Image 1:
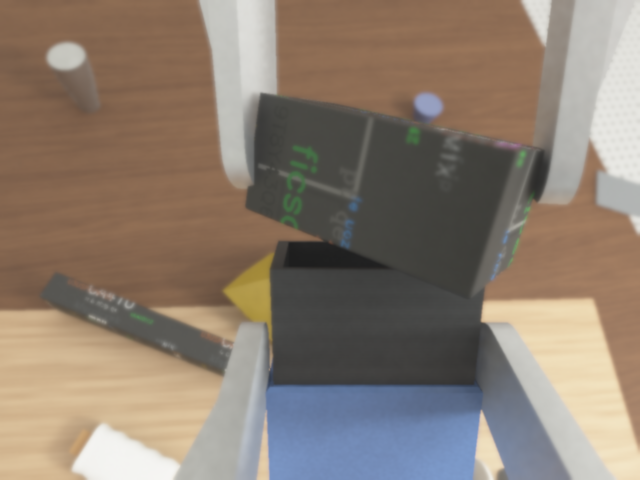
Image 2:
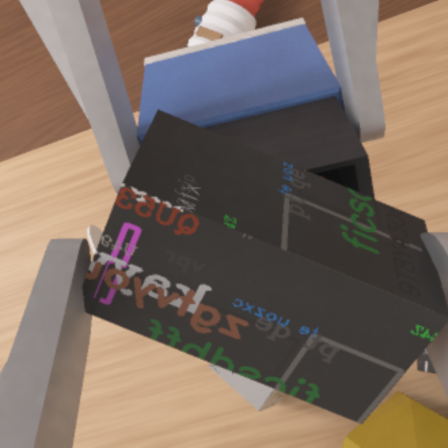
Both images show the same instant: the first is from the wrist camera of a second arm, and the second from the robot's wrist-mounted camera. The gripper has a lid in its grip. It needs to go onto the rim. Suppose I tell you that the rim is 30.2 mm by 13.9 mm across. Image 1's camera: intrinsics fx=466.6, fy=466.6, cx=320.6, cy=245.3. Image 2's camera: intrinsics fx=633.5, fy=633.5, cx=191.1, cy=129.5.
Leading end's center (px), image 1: (374, 237)
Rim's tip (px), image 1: (372, 253)
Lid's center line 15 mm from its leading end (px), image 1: (399, 131)
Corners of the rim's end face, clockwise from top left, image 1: (278, 240), (459, 240), (487, 269), (269, 269)
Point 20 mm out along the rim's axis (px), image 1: (377, 118)
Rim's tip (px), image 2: (262, 225)
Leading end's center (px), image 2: (261, 218)
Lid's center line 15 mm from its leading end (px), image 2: (252, 302)
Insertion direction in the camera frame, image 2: [-0.02, -0.45, 0.89]
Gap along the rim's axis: 3.6 mm
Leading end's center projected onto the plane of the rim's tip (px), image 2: (258, 202)
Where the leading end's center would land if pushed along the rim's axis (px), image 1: (373, 261)
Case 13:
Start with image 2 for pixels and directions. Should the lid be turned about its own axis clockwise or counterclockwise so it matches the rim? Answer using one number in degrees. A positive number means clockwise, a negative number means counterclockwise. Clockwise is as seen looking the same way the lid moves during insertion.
-35.4
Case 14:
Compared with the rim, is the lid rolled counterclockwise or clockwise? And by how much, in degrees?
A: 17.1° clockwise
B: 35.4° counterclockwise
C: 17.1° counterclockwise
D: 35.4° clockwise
D
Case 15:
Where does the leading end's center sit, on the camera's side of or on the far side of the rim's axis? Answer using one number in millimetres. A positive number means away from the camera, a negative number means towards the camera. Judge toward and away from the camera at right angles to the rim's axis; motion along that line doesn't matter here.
-3.7
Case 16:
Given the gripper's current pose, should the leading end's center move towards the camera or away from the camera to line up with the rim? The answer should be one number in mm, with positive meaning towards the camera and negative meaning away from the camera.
-3.7
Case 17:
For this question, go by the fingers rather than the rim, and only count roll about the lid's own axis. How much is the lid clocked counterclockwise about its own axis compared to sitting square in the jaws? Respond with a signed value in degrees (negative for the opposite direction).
-21.0
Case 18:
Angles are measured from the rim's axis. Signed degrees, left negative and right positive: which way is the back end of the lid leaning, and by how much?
-10.6°
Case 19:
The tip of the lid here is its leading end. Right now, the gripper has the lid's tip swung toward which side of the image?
Right
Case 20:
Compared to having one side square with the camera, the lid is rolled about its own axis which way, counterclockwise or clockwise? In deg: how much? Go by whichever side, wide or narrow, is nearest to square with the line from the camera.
Clockwise, 18.1°
